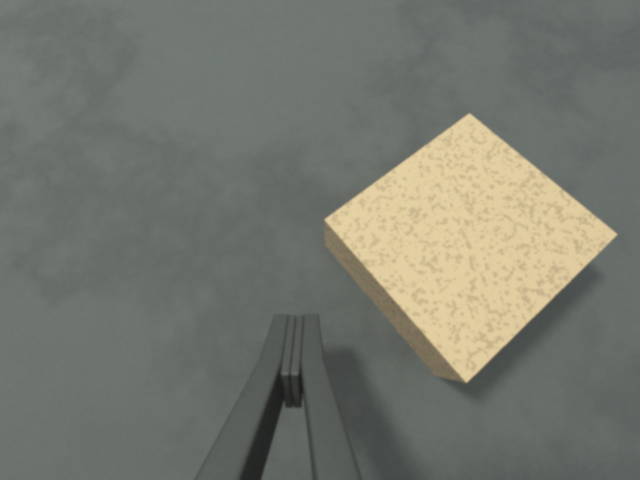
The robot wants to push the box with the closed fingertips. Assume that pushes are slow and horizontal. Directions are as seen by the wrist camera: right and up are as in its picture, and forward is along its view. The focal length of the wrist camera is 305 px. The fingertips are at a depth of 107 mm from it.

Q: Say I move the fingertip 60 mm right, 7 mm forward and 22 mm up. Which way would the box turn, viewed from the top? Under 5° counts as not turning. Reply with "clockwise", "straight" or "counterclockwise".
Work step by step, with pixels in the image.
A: The push goes from (297, 331) to (460, 267).
In the image, it goes mostly right.
The center of mass is at (453, 240). Projected to the push's height, it's at (462, 231).
The push's line passes below the center of mass.
Pushing right, below the center of mass, turns it counterclockwise.
Answer: counterclockwise

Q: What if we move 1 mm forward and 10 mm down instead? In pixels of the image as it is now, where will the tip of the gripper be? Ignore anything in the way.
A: (297, 358)
